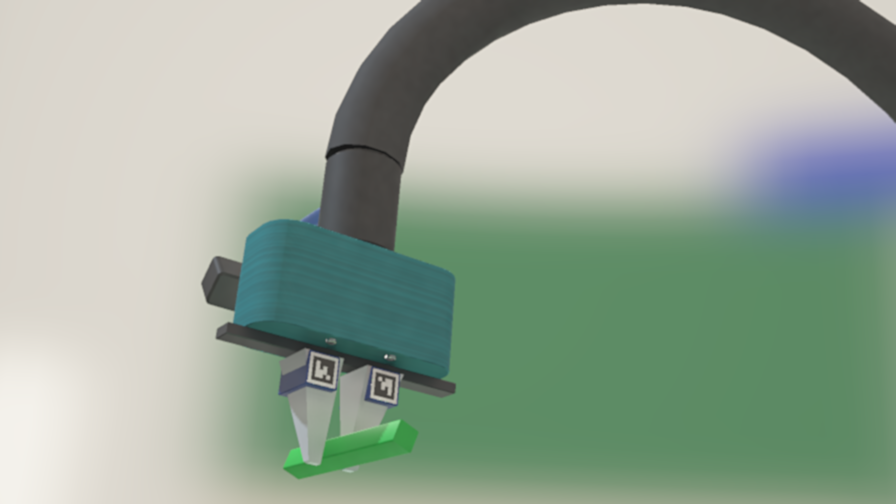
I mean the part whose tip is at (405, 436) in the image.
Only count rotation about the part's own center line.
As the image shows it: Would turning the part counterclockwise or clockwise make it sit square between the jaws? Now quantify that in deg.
19 degrees counterclockwise
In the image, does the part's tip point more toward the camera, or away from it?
toward
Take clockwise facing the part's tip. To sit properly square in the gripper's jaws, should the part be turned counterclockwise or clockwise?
counterclockwise
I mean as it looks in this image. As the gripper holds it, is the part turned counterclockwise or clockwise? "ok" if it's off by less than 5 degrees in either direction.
clockwise
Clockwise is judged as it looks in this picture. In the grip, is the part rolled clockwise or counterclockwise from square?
clockwise
